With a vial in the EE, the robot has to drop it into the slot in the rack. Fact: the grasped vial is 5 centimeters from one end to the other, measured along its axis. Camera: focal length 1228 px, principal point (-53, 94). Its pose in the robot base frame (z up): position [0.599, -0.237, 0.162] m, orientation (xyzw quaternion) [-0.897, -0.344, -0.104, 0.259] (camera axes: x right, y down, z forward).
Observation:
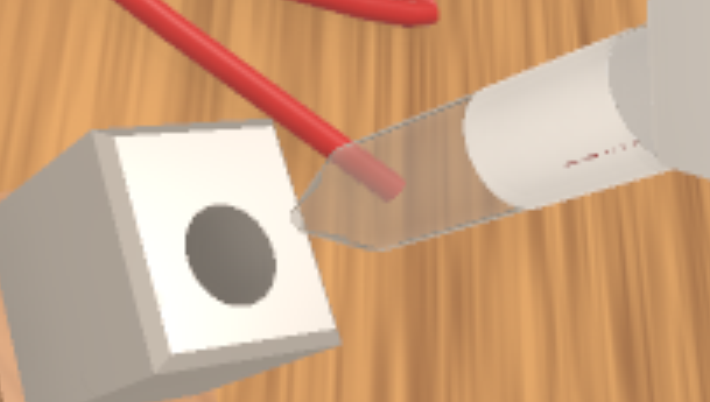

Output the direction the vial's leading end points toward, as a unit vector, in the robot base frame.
[-0.08, 0.04, -1.00]
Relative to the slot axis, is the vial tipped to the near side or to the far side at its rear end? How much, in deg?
0 degrees
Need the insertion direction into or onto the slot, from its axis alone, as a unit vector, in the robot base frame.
[0.00, 0.00, -1.00]
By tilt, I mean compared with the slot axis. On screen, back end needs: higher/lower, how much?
Higher, 5°
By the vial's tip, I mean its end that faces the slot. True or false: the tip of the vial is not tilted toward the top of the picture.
False
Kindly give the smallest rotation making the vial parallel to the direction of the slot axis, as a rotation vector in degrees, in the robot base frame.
[-2, -5, 0]
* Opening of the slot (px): (231, 254)
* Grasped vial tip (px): (300, 219)
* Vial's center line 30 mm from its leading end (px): (565, 128)
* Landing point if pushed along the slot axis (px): (232, 254)
